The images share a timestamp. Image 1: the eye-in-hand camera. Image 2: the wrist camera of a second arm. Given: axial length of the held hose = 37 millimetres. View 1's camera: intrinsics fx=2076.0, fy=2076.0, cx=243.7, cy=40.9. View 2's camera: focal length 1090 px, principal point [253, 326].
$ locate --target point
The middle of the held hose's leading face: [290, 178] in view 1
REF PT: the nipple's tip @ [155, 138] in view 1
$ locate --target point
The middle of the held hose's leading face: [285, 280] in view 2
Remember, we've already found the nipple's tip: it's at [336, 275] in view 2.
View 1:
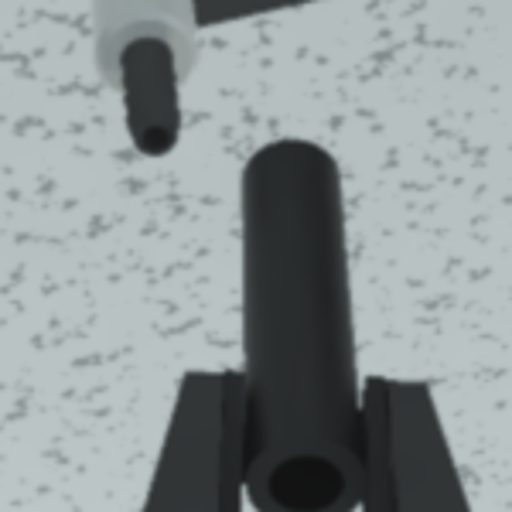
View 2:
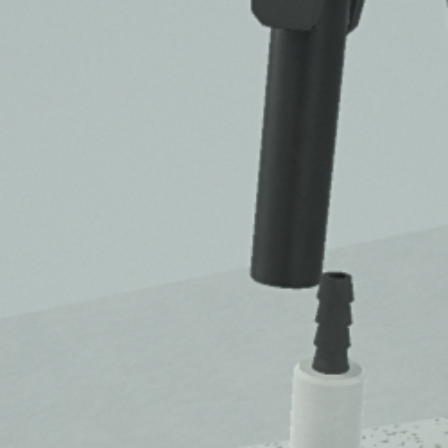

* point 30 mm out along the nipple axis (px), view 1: [181, 375]
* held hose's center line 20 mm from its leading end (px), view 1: [298, 328]
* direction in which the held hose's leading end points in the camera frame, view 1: [-0.01, -0.51, 0.86]
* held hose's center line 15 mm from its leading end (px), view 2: [297, 150]
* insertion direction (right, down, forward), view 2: [-0.04, 0.94, 0.35]
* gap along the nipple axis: 2.1 mm
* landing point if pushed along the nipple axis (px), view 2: [284, 298]
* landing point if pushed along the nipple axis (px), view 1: [288, 163]
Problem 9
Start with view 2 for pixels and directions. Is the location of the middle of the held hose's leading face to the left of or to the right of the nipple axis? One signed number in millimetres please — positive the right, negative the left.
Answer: -6.1
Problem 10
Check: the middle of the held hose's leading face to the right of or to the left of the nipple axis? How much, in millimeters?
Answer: 6.1 mm left
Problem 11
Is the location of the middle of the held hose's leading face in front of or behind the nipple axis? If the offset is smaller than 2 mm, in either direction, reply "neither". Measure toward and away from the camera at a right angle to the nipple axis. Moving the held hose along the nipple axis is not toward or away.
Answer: in front
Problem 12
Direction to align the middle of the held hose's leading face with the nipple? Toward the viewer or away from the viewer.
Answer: away
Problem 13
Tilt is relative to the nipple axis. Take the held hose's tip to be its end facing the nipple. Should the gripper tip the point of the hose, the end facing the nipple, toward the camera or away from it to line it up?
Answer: Away from it
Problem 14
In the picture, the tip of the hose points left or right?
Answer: left
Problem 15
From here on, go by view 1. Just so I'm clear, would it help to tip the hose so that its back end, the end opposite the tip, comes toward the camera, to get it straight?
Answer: No
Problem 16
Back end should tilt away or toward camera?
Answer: away
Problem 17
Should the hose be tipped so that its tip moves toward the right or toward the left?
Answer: Its tip should move toward the left.
